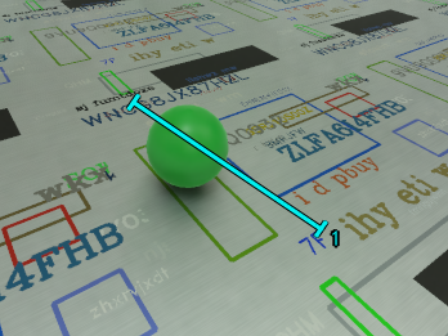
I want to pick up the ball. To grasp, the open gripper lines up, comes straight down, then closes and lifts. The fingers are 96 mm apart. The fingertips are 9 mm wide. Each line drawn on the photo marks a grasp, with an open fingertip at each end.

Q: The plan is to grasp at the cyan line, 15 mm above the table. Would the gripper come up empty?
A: No
